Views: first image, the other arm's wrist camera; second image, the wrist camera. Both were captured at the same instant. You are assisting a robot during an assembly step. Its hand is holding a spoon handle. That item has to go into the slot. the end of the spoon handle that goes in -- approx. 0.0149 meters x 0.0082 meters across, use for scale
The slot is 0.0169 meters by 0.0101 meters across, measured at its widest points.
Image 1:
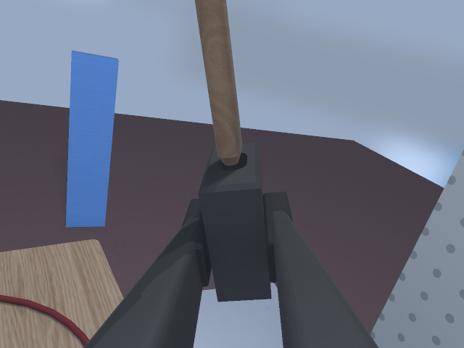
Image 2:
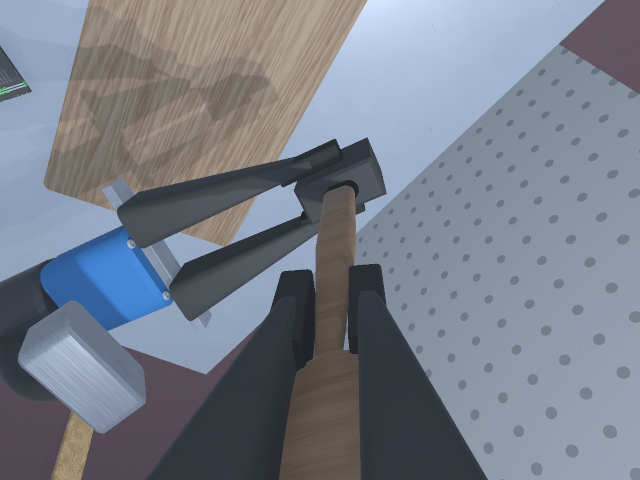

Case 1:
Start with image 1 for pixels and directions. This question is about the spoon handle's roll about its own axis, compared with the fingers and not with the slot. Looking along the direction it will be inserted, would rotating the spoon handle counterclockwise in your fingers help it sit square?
No

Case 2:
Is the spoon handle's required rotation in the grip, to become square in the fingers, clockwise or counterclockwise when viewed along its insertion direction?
Clockwise
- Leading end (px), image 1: (231, 160)
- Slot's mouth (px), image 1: (233, 160)
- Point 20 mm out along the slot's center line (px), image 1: (225, 105)
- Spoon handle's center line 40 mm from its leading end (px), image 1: (216, 39)
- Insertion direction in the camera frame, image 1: [0.12, 0.90, 0.42]
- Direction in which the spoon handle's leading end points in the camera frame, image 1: [0.12, 0.90, 0.42]
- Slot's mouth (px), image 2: (341, 193)
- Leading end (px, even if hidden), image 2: (339, 193)
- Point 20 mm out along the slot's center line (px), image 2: (340, 207)
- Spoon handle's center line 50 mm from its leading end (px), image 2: (336, 235)
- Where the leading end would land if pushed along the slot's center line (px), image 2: (339, 193)
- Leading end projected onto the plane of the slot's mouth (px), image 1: (231, 162)
